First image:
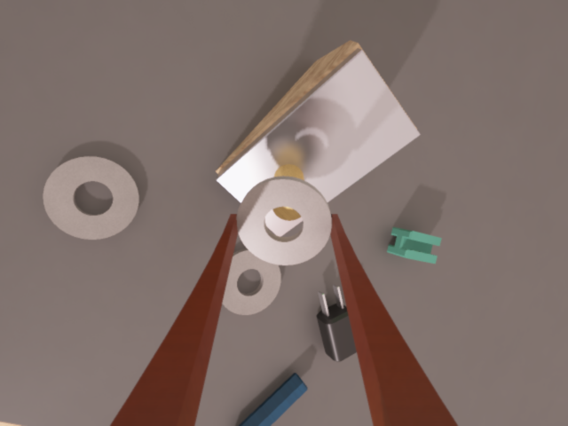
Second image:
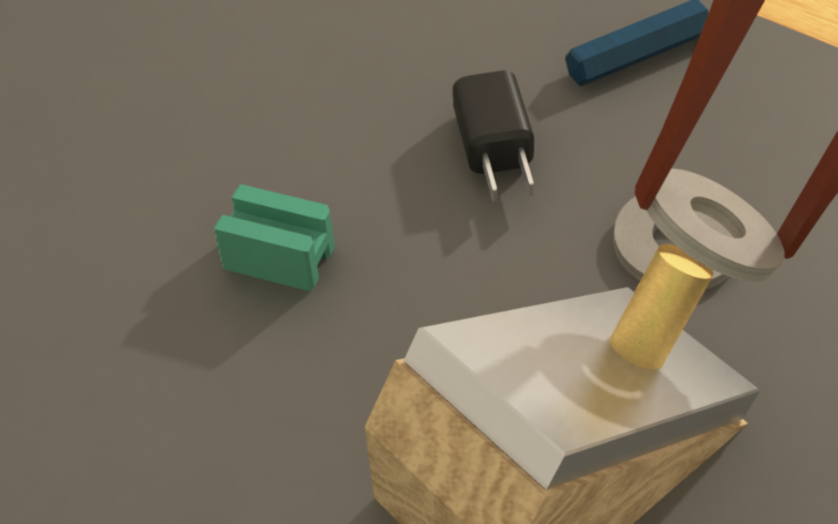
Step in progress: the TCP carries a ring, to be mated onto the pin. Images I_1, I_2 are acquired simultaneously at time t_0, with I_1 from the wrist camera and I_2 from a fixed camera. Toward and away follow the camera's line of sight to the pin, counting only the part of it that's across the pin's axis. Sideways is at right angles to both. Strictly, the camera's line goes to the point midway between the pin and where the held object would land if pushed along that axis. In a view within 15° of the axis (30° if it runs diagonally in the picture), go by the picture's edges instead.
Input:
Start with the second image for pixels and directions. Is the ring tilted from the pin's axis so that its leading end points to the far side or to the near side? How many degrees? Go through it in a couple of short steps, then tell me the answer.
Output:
If it were straight, the ring would be seen about 71° from end-on
It's seen about 66° from end-on
Its back end leans 71 - 66 = 5° to the near side, so its leading end points to the far side
Answer: far side, 5°

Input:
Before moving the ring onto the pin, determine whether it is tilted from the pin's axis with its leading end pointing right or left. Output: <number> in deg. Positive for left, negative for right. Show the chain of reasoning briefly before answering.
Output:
Leading end at (708, 230)
10 mm back along its center line: (727, 203)
If it were straight, that would be at (724, 201)
The difference has a component of 3.8 px right
At about 3.61 px/mm, that's 3.8 / 3.61 = 1.1 mm
Its back end leans asin(1.1 / 10) = 6° that way, so its leading end points left
Answer: 6

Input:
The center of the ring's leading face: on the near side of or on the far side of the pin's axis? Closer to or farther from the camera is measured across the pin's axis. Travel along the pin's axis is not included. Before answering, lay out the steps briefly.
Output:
The second image: leading end at (708, 230), pin at (685, 261)
The first image: leading end at (284, 220), pin at (289, 205)
Let g be the gap along the axis, d the offset away from the second image's camera, and s the offset to the right in the second image
s ≈ 1.6 mm
In the second image it looks 10.6 mm out along the axis: 0.94 g + 0.35 d = 10.6
In the first image it looks 6.6 mm out along the axis: 0.49 g + 0.78 d - 0.39 s = 6.6
Solving: g = 10.2 mm, d = 2.8 mm
Answer: far side
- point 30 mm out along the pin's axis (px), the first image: (290, 241)
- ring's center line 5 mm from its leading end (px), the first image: (283, 224)
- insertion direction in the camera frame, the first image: [0.00, -0.51, 0.86]
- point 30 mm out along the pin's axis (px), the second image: (734, 171)
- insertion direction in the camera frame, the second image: [-0.37, 0.82, 0.43]
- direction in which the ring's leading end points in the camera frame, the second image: [-0.44, 0.74, 0.51]
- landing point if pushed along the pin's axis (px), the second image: (692, 260)
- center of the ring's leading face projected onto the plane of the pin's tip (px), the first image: (284, 209)
